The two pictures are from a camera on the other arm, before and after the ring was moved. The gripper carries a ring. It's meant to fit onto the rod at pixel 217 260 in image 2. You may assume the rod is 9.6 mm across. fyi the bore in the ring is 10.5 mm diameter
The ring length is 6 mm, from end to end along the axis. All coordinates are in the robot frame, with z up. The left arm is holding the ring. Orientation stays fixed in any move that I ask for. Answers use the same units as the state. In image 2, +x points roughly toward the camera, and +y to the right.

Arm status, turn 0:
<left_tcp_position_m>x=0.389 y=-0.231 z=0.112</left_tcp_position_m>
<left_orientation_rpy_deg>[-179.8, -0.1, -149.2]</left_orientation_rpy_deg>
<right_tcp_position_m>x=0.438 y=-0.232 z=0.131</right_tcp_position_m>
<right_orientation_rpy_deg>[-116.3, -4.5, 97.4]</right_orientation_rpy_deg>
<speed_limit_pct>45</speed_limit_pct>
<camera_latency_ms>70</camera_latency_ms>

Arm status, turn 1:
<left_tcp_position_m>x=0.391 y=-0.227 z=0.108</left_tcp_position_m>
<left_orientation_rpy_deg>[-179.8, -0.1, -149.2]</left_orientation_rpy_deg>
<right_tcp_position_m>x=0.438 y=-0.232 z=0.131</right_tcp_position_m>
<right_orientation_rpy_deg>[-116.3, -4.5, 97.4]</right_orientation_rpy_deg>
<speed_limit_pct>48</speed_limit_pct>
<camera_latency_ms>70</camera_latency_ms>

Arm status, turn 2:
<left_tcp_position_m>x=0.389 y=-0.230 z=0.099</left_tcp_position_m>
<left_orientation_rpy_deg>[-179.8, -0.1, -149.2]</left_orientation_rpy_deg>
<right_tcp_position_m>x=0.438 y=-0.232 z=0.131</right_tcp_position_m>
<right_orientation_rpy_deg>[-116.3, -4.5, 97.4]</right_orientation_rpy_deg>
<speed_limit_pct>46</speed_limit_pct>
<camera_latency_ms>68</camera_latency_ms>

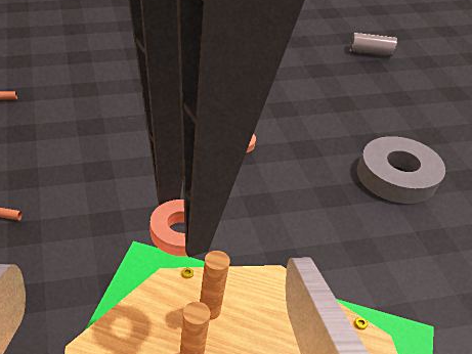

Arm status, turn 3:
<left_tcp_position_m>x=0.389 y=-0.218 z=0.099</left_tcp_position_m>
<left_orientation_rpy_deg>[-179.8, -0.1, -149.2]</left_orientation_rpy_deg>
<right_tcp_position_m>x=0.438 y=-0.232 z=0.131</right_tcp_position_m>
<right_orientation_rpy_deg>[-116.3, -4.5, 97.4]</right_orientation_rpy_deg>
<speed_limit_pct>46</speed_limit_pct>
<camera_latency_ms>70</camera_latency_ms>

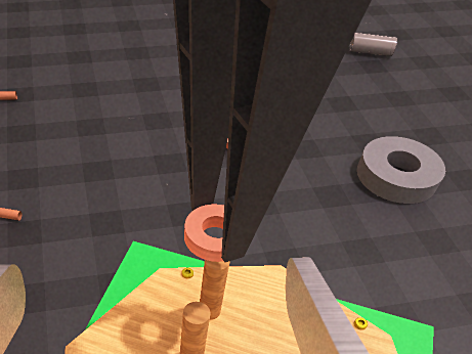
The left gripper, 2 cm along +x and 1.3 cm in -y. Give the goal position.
x=0.409 y=-0.231 z=0.099

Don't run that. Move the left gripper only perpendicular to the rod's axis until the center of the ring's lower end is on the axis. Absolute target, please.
x=0.385 y=-0.216 z=0.099

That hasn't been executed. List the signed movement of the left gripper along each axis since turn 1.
x=-0.002 y=0.009 z=-0.009
